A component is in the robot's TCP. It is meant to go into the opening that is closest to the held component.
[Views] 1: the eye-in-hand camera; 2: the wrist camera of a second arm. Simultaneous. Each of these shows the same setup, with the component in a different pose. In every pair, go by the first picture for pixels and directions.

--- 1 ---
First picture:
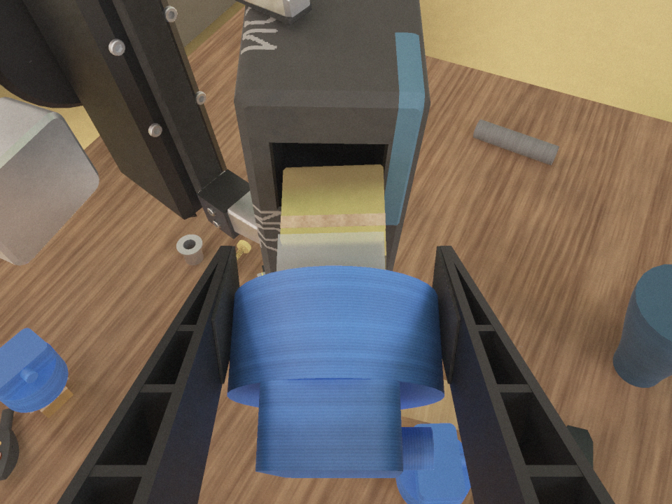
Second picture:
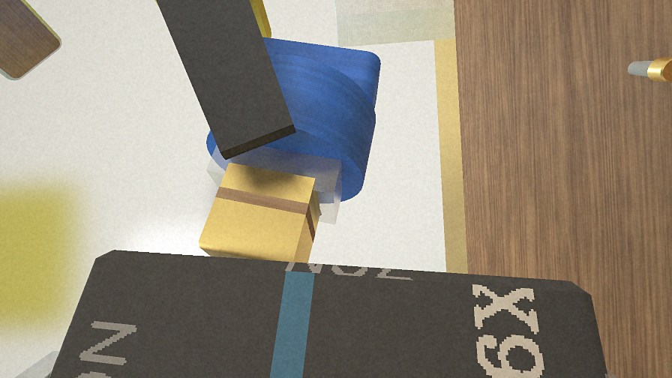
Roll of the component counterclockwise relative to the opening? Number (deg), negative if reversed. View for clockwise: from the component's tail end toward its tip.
5

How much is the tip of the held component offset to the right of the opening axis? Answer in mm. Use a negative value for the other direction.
2.0

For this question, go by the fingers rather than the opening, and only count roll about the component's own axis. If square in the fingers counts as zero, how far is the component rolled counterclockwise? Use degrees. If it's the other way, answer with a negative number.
4

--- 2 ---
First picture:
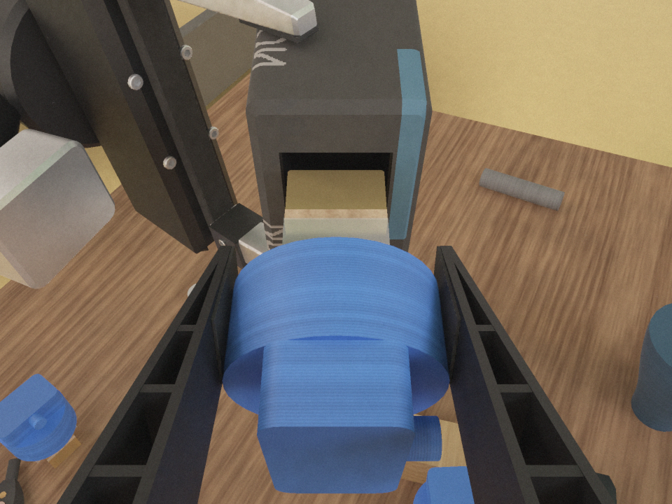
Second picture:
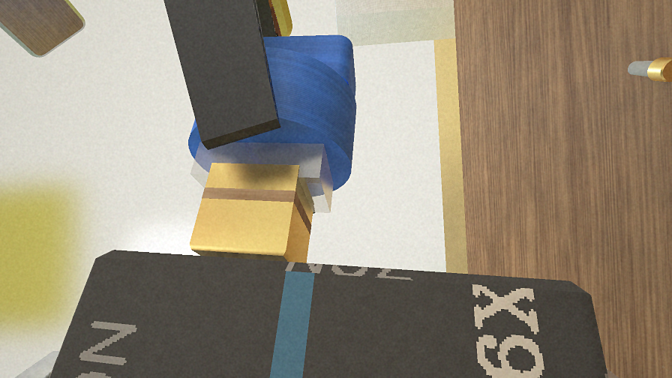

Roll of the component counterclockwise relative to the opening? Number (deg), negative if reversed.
0

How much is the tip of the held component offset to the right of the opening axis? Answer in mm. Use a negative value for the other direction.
0.0

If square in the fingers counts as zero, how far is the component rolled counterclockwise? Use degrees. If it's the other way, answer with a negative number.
0
